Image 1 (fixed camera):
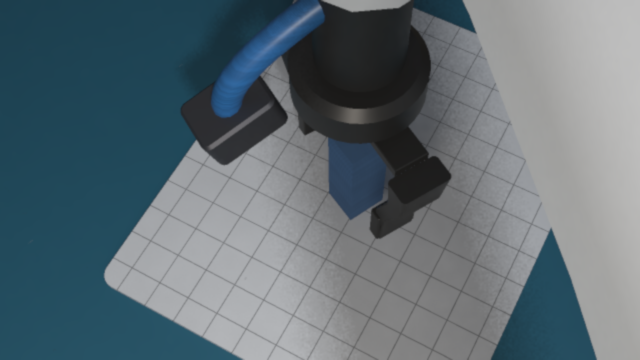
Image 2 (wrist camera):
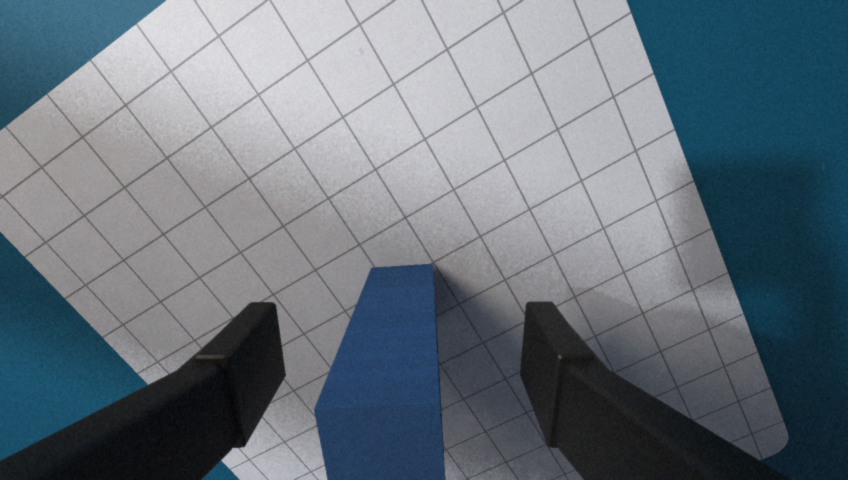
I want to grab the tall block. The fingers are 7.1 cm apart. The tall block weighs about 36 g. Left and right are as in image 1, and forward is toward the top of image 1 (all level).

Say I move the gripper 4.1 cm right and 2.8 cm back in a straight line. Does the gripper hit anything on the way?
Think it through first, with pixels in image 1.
Path of the gripper's tip: (354, 171) to (427, 214)
Height above the table: 3.3 cm to 3.3 cm
After 2.8 cm, a finger hits the tall block at (362, 147).
Answer: Yes
